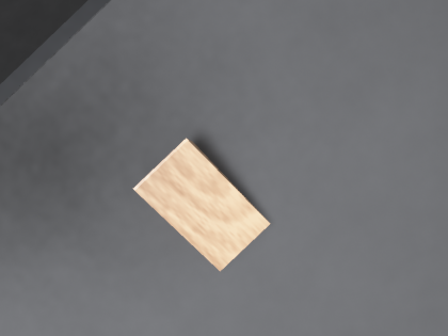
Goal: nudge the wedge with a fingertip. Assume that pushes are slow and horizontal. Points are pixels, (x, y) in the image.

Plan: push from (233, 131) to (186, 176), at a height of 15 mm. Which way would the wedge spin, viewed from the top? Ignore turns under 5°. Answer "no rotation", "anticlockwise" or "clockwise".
anticlockwise
